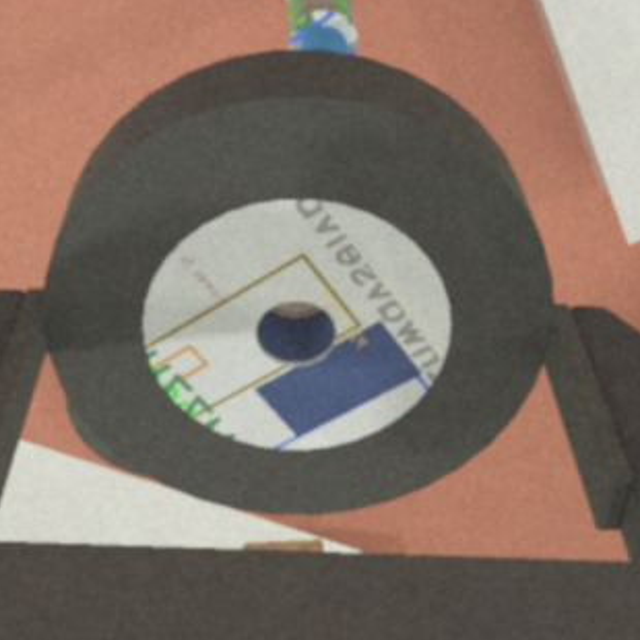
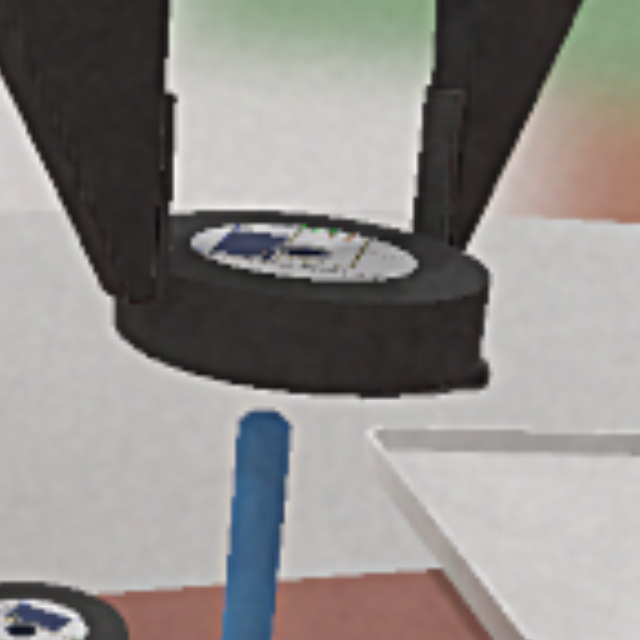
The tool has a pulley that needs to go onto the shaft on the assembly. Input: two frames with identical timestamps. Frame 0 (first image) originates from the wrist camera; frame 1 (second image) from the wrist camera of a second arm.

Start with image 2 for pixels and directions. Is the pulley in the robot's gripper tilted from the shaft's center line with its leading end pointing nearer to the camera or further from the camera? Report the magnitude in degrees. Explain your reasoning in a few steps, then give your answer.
If it were straight, the pulley would be seen about 74° from end-on
It's seen about 73° from end-on
Its back end leans 74 - 73 = 1° nearer to the camera, so its leading end points further from the camera
=> further, 1°
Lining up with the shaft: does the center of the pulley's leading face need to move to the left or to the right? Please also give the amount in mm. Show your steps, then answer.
Leading end at [296, 336], shaft at [265, 414]
Gap along the axis ≈ 10.9 mm
Pushed straight on, it lands at [290, 409]
Its miss has a component of 24.5 px to the right
Scale that way ≈ 7.01 px/mm
Offset = 24.5 / 7.01 = 3.5 mm
=> left, 3.5 mm
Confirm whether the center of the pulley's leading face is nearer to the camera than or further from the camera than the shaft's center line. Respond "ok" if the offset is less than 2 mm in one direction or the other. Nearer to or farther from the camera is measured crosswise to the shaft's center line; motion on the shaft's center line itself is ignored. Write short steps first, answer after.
Image 2: leading end at [296, 336], shaft at [265, 414]
Image 1: leading end at [295, 269], shaft at [336, 219]
Let g be the gap along the axis, d the offset away from image 2's camera, and s the offset to the right in image 2
s ≈ 3.5 mm
In image 2 it looks 11.5 mm out along the axis: 0.94 g + 0.33 d = 11.5
In image 1 it looks -5.0 mm across the axis (right is positive): -0.78 d - 0.62 s = -5.0
Solving: g = 11.0 mm, d = 3.6 mm
=> further
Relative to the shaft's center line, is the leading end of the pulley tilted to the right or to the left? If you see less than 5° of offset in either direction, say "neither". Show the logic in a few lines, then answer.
Leading end at [296, 336]
10 mm back along its center line: [302, 267]
If it were straight, that would be at [302, 267]
The difference has a component of 0.8 px to the right
At about 7.23 px/mm, that's 0.8 / 7.23 = 0.1 mm
Its back end leans asin(0.1 / 10) = 1° that way, so its leading end points to the left
=> neither
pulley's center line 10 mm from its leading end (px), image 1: [295, 320]
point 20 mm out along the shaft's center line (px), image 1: [343, 317]
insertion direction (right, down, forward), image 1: [0.03, -0.58, 0.81]
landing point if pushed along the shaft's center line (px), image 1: [294, 219]
